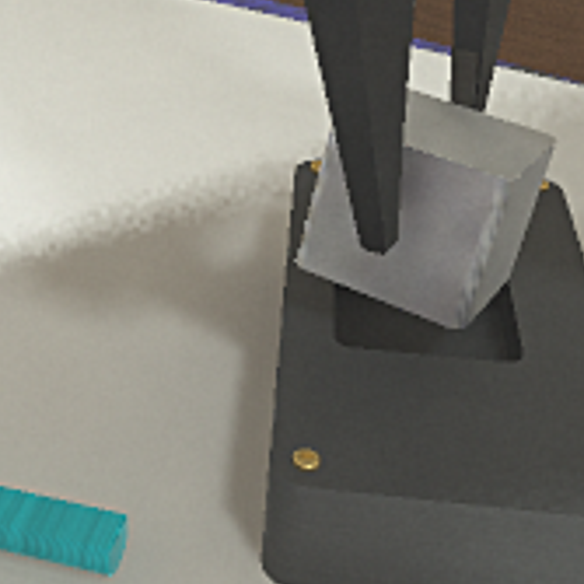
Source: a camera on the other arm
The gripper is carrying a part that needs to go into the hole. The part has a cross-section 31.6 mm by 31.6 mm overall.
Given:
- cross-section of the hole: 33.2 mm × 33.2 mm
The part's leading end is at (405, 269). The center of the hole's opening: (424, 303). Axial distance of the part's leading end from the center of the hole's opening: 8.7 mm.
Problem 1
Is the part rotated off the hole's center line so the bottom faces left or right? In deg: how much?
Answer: left, 7°

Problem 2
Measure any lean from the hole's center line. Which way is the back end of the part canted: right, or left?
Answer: It's canted right.

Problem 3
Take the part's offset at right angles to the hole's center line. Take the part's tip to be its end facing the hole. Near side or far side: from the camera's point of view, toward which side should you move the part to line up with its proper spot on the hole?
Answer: Far side

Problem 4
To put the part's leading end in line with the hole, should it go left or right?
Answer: right

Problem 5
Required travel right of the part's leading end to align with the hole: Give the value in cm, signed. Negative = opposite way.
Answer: 0.43

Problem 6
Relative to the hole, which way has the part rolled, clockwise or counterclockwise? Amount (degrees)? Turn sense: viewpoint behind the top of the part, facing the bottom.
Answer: clockwise, 24°

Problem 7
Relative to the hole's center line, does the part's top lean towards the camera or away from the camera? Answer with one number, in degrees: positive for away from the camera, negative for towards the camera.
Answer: 7

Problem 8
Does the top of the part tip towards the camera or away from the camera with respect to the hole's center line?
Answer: away

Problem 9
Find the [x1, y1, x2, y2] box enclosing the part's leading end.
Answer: [291, 216, 512, 333]

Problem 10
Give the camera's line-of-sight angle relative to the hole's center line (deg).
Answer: 58°

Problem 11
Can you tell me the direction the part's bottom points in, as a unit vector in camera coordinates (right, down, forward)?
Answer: [-0.17, 0.87, 0.46]

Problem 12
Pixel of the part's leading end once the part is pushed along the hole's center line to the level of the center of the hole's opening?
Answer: (398, 309)

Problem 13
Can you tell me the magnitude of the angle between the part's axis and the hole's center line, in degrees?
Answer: 10°
